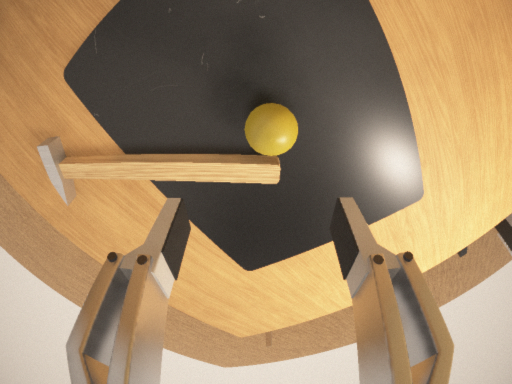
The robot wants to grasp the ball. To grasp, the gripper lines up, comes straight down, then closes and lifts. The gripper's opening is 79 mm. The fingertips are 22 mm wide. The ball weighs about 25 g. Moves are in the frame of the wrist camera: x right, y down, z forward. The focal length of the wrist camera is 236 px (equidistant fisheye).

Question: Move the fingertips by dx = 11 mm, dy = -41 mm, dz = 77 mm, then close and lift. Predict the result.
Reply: A finger catches its edge, and pushes it aside.

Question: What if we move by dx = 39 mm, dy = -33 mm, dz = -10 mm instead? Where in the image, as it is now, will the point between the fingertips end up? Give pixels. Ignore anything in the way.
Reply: (337, 149)

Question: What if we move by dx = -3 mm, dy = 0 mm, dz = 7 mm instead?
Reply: (254, 213)

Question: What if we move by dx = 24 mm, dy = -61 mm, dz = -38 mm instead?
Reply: (319, 70)

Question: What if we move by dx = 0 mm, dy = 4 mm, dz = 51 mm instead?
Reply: (259, 213)

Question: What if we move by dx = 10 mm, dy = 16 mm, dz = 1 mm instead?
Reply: (279, 243)

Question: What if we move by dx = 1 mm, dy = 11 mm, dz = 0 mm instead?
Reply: (262, 234)

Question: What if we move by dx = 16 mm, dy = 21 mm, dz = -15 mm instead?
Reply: (294, 261)
